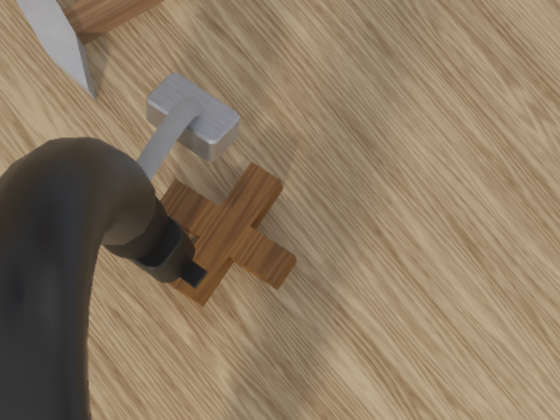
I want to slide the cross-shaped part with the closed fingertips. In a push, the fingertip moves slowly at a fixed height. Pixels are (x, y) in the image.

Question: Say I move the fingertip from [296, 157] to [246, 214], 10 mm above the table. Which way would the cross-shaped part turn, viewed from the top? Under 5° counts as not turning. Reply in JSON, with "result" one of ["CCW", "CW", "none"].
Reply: {"result": "none"}
